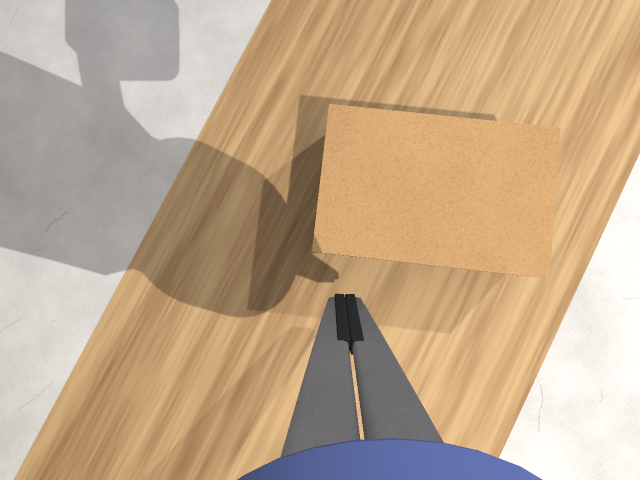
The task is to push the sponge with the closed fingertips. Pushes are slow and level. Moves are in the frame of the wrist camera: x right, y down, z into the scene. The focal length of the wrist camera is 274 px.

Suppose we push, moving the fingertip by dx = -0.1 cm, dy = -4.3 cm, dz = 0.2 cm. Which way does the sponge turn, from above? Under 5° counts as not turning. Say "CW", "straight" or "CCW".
CW

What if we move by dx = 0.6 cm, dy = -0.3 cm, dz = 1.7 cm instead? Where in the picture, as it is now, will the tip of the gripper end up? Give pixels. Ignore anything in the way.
(352, 288)

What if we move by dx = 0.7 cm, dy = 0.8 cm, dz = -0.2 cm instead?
(359, 316)

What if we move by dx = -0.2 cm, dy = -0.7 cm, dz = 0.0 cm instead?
(340, 284)
